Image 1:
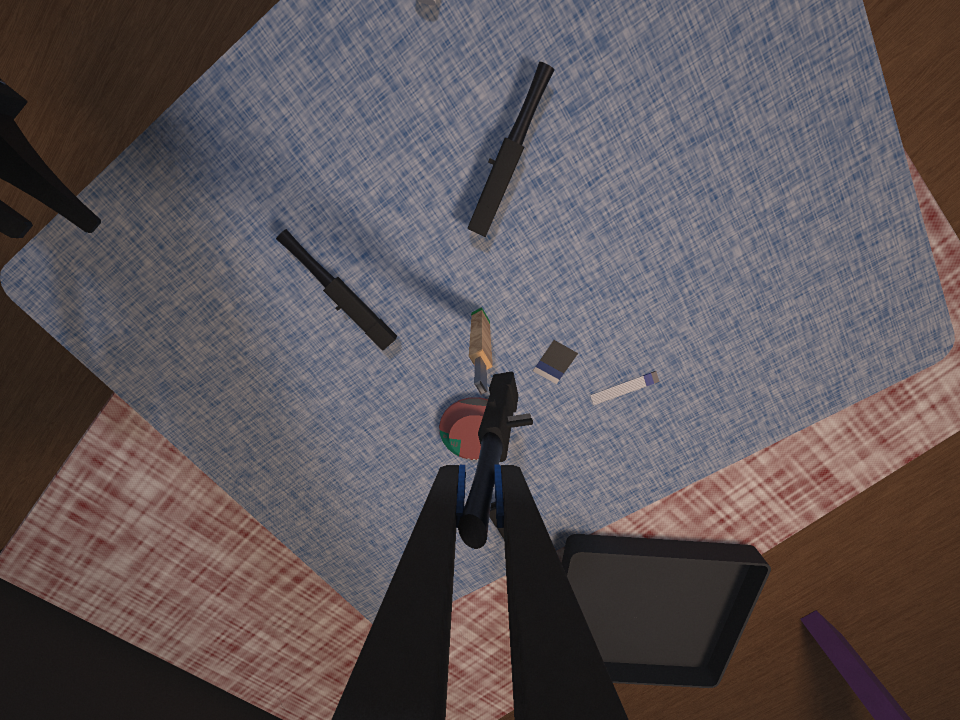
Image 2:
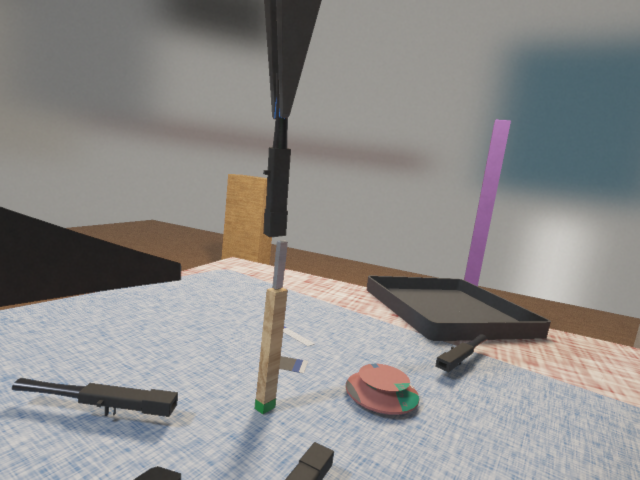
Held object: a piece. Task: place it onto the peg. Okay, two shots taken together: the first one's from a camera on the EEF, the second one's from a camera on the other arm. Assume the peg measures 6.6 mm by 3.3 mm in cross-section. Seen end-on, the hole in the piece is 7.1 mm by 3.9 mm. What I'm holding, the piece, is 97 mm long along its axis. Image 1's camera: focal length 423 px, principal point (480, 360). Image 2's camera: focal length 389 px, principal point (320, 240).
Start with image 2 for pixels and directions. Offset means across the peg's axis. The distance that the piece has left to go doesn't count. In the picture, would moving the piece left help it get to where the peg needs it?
No
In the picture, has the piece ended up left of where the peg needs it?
Yes
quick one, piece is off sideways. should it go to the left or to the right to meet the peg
to the right
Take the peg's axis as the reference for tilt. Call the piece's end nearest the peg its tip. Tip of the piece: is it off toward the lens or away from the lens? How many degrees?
Away from the lens, 9°
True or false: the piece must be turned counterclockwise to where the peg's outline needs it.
True
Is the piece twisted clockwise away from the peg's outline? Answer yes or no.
Yes
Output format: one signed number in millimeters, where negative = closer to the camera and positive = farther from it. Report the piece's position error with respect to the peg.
10.3
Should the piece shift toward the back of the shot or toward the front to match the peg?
Toward the front
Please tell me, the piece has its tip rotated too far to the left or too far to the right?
Too far to the right.
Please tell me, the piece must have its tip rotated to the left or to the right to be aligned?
To the left.
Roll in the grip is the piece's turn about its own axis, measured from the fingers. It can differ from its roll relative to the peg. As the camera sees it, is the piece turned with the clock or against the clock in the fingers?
against
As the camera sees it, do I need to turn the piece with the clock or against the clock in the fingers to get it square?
with
